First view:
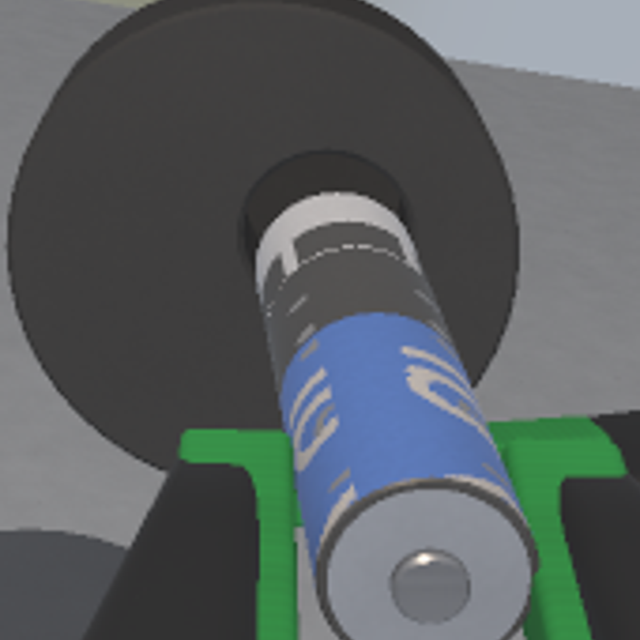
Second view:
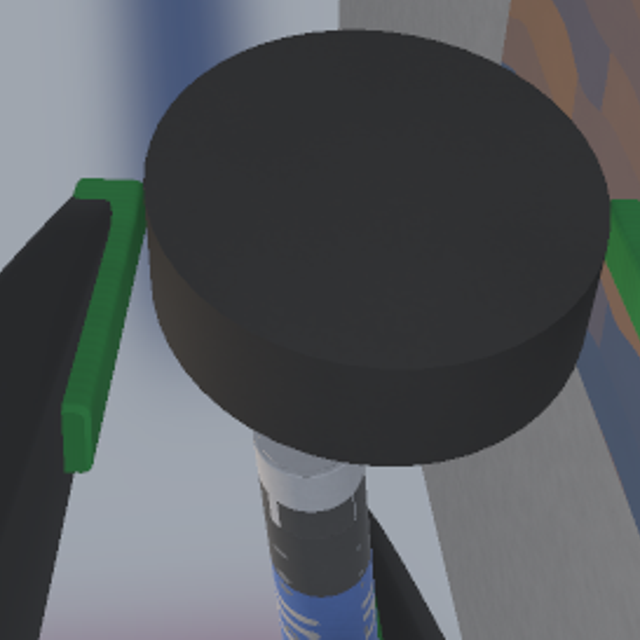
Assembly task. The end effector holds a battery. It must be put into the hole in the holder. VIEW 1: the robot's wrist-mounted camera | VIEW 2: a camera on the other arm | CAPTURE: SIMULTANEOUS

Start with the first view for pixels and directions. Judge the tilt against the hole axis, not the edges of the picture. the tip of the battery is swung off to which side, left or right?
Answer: left
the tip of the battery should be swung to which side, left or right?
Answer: right
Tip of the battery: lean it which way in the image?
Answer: Right
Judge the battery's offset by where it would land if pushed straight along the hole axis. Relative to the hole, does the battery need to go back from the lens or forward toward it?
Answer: Back from the lens, 4.3 mm.
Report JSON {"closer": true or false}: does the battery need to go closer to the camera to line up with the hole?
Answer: {"closer": false}
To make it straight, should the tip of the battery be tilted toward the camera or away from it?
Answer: The tip should be tilted 6° away from the camera.
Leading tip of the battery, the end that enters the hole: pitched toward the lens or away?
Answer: Toward the lens
